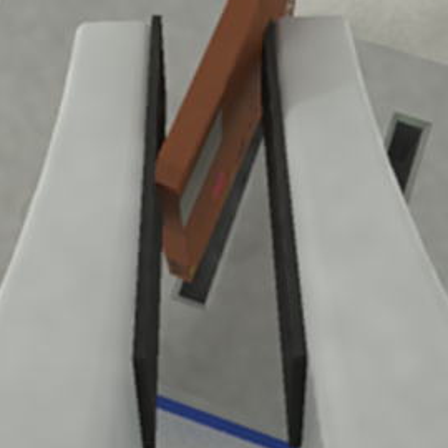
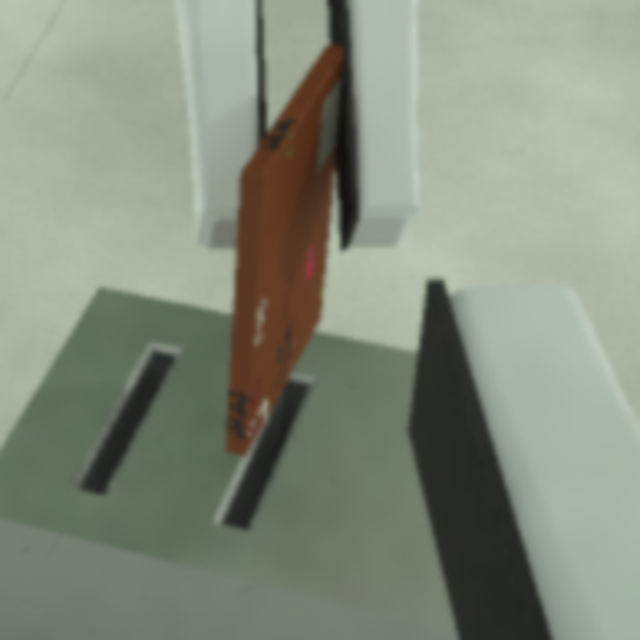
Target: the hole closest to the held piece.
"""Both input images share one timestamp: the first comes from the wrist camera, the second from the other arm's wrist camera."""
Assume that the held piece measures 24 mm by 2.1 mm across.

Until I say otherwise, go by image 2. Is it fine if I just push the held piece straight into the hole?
No. Twist the held piece 3° counterclockwise, as seen from its rear end. Then push it straight in.
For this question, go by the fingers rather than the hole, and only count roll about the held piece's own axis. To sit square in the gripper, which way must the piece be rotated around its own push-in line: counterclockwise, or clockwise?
It must be rotated counterclockwise, by 24 degrees.
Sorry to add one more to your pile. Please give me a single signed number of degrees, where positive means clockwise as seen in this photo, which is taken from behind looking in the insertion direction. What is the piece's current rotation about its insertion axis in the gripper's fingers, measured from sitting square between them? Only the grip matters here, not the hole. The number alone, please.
24
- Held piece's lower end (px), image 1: [229, 161]
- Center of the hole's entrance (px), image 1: [231, 184]
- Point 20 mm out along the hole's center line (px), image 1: [233, 121]
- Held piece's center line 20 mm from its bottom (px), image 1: [233, 86]
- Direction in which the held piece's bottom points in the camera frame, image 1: [0.03, 0.31, 0.95]
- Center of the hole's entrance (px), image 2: [267, 446]
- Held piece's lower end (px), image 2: [275, 383]
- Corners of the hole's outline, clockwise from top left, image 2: [285, 374], [311, 379], [248, 526], [220, 519]
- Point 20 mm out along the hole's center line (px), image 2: [280, 292]
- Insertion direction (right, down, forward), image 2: [0.03, 0.73, 0.68]
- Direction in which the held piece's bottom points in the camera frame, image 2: [0.03, 0.74, 0.68]
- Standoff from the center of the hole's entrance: 8 mm
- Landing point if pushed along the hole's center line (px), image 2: [269, 446]
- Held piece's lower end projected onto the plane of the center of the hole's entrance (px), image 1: [229, 185]
